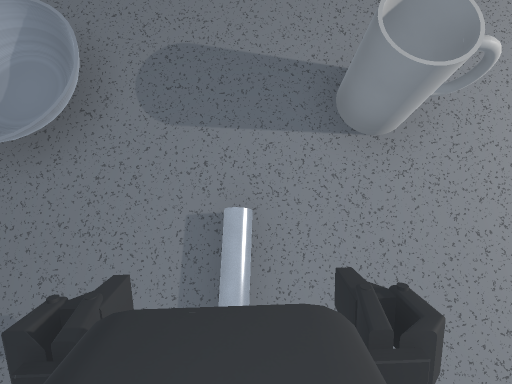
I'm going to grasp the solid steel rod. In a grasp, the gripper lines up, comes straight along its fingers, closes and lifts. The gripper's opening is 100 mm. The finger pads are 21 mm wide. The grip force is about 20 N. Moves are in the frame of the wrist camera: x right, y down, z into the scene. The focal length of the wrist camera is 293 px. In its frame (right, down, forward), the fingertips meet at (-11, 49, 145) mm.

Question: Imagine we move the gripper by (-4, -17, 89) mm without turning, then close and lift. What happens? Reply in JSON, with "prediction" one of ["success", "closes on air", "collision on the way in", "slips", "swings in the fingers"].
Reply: {"prediction": "slips"}
